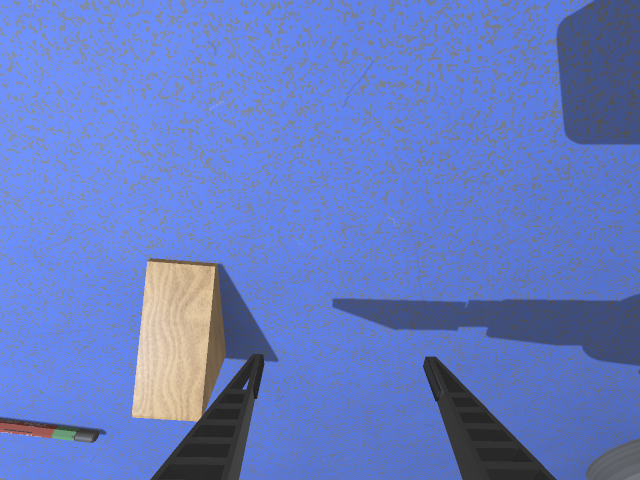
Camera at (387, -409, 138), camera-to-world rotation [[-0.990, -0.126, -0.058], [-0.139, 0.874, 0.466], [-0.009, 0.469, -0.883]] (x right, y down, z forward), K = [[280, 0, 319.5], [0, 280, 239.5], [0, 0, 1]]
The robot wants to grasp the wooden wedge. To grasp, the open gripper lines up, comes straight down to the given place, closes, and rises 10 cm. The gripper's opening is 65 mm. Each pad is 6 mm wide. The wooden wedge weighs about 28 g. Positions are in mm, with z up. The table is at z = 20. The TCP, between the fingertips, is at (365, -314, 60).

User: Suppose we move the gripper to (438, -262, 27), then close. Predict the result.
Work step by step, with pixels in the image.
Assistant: Open fingertips: (144, 359) and (256, 361)
Their height above the table: 7 mm
Way in: clear.
The fingers overlap it by 32 mm from their tips.
Width at the pads: 32 mm
Once gripped, the pads press on it head-on.
Weight: about 28 g
Center of mass: (183, 342), 23 mm horizontally from the middle of where it's gripped
The pads can hold that.
Answer: It's held firmly, and lifts cleanly.

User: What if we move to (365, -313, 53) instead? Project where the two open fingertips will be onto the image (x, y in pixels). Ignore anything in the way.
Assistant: (266, 347) and (417, 349)

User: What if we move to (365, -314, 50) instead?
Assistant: (267, 340) and (416, 342)

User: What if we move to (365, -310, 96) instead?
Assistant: (240, 472) and (457, 475)

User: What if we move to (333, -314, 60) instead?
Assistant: (340, 366) and (498, 369)

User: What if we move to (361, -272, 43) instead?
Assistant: (273, 385) and (396, 387)

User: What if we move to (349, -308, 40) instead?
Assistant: (304, 336) and (439, 338)
